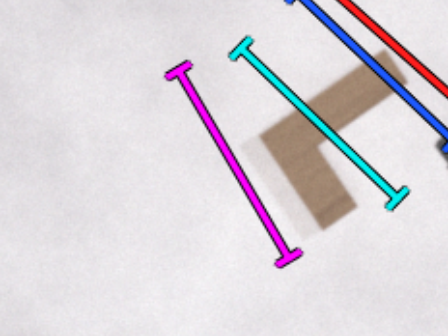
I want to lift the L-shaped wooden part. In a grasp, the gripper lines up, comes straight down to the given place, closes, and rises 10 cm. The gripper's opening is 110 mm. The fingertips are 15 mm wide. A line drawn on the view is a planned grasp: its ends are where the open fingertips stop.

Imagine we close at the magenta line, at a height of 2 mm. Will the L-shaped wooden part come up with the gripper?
No.
